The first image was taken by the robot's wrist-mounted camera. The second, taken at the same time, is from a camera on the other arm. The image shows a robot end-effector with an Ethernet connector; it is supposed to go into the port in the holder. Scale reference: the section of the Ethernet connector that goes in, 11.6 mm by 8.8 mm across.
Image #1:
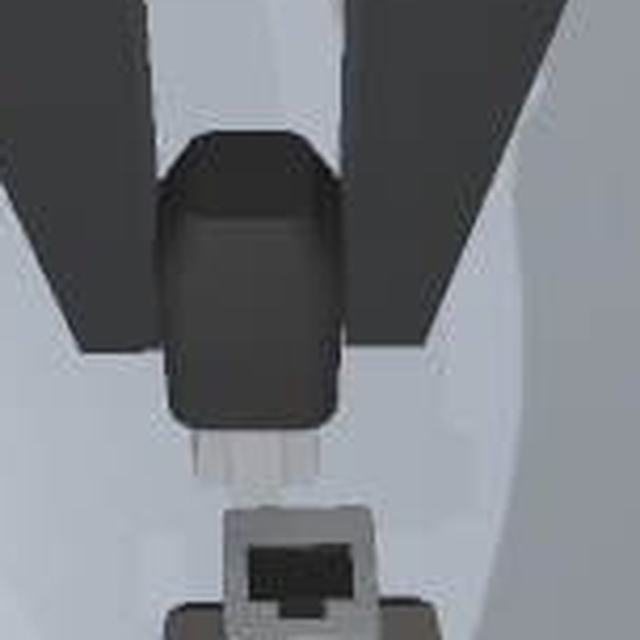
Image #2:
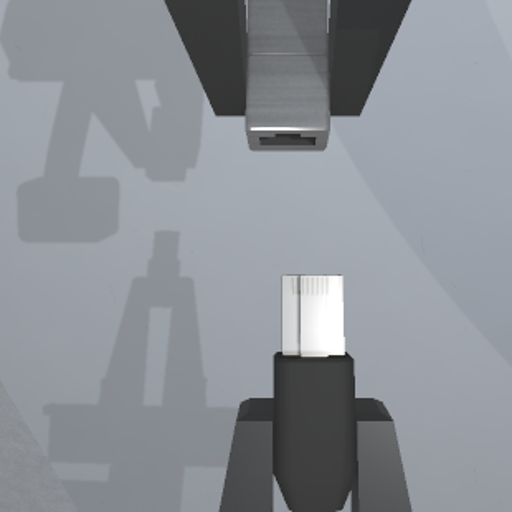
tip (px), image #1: [256, 459]
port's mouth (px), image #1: [300, 572]
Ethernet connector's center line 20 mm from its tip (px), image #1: [252, 335]
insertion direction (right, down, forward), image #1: [0.01, 0.52, 0.86]
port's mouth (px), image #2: [287, 141]
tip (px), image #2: [311, 274]
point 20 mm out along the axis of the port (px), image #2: [287, 236]
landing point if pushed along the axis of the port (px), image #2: [309, 140]
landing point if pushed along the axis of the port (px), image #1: [258, 577]
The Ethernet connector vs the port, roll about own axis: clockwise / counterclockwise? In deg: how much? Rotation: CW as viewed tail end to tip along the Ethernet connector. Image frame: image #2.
2 degrees clockwise
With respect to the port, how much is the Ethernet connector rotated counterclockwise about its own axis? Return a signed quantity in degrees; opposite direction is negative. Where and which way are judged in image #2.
-2
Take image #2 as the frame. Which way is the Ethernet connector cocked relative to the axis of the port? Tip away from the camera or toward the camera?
toward
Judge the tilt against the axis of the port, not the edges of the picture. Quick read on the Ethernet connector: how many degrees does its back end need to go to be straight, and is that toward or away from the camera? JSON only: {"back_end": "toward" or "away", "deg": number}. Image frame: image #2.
{"back_end": "toward", "deg": 5}
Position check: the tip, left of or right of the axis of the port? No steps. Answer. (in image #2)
right
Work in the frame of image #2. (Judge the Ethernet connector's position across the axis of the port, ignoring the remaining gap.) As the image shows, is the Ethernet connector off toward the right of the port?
Yes
